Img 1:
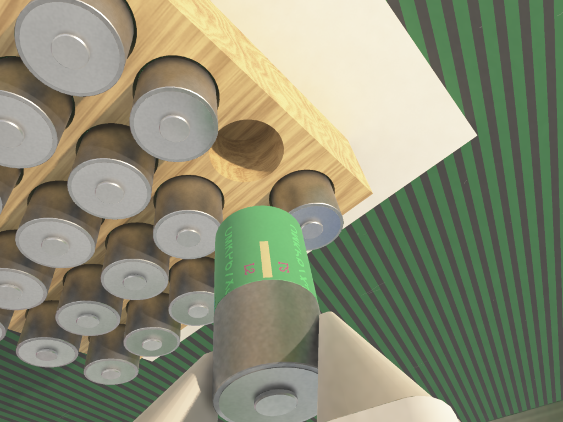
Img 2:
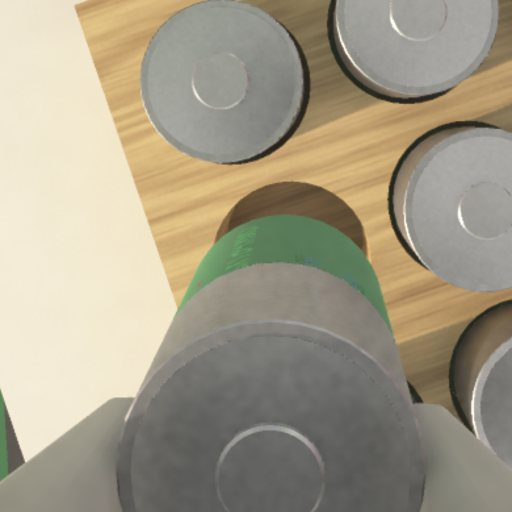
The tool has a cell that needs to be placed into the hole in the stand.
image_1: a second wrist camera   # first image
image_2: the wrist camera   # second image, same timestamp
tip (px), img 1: (259, 239)
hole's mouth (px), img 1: (246, 152)
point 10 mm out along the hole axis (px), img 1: (249, 168)
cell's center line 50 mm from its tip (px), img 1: (275, 399)
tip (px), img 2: (285, 311)
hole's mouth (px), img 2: (291, 261)
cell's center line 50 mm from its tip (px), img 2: (270, 473)
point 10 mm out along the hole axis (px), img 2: (290, 269)
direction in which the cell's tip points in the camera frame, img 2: [0.00, -0.07, 1.00]
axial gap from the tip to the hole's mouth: 45.9 mm
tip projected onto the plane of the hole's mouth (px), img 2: (292, 262)
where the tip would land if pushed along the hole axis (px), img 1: (246, 152)
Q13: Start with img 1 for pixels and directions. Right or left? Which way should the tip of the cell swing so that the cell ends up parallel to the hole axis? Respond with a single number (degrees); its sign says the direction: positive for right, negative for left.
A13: -2
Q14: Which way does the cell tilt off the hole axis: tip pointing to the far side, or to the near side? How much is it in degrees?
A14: far side, 4 degrees
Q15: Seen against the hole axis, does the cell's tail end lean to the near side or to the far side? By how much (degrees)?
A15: near side, 4 degrees
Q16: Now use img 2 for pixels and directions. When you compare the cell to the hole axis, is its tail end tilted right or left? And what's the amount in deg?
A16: 0 degrees
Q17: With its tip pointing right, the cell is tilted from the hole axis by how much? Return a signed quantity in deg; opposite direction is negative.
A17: 0
